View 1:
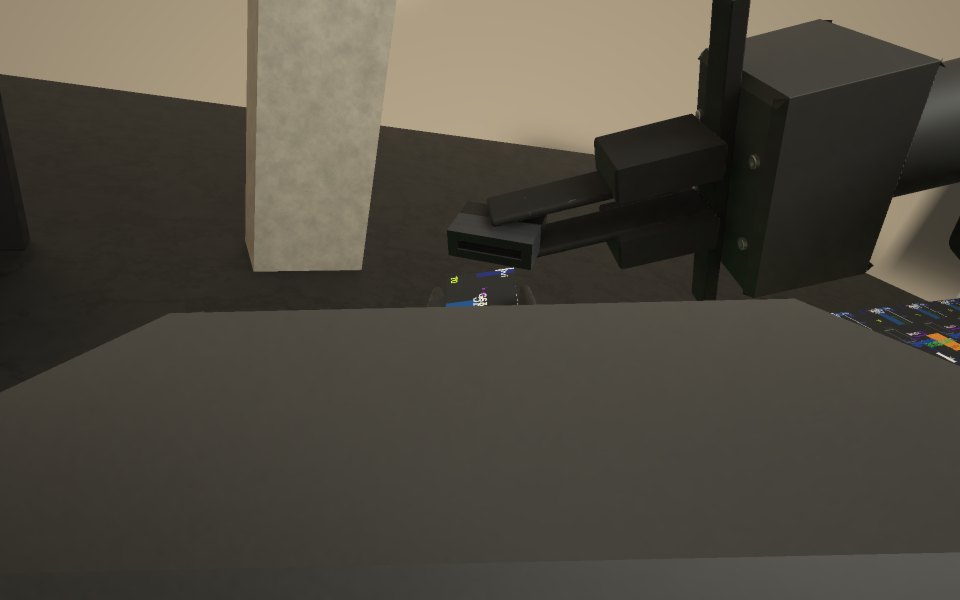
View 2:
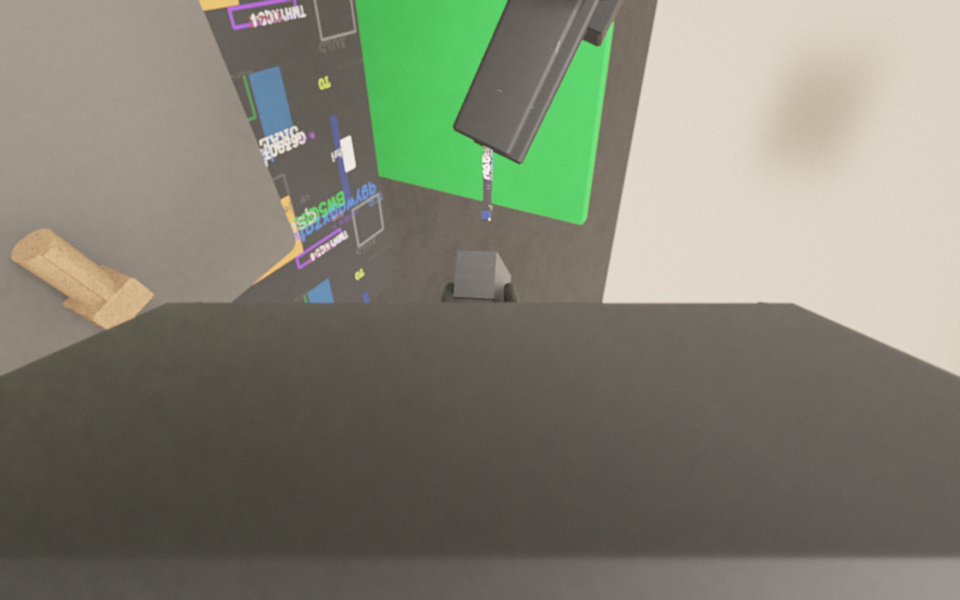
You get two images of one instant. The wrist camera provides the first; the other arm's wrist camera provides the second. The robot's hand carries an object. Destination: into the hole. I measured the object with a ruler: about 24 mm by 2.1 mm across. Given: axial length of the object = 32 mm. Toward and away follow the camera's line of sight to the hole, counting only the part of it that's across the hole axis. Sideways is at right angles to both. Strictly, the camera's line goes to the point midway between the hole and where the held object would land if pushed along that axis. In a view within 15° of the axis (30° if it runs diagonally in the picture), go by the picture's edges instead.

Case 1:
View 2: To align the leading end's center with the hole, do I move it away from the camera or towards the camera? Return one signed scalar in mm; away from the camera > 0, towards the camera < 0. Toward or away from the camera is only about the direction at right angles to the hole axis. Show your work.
View 2: leading end at (487, 219), hole at (486, 264)
View 1: leading end at (480, 274), hole at (488, 250)
Let g be the gap along the axis, d the offset away from view 2's camera, and s the offset to the right in view 2
s ≈ -1.0 mm
In view 2 it looks 14.4 mm out along the axis: 0.98 g - 0.22 d = 14.4
In view 1 it looks 1.9 mm across the axis (right is positive): -0.81 d - 0.59 s = 1.9
Solving: g = 14.3 mm, d = -1.6 mm
So: 1.6

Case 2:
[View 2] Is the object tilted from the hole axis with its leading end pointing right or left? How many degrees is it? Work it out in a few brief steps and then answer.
Leading end at (487, 219)
20 mm back along its center line: (488, 156)
If it were straight, that would be at (491, 161)
The difference has a component of 3.8 px left
At about 3.08 px/mm, that's 3.8 / 3.08 = 1.2 mm
Its tail end leans asin(1.2 / 20) = 3° that way, so its leading end points right
So: right, 3°

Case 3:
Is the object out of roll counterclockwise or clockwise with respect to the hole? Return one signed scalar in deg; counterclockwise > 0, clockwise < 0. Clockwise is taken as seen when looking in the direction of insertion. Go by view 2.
8

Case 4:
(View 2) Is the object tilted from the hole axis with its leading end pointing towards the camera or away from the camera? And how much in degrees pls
away, 19°

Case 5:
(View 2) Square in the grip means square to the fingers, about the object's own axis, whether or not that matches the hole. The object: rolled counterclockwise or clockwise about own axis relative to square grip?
counterclockwise
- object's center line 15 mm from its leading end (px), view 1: (481, 300)
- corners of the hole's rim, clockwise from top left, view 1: (457, 240), (521, 251), (520, 259), (457, 248)
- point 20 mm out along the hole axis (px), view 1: (470, 280)
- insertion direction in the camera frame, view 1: [0.33, -0.61, 0.72]
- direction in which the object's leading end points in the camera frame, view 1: [-0.01, -0.64, 0.77]
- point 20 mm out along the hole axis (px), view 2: (491, 205)
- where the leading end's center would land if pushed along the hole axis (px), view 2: (483, 263)
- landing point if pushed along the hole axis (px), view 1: (493, 252)
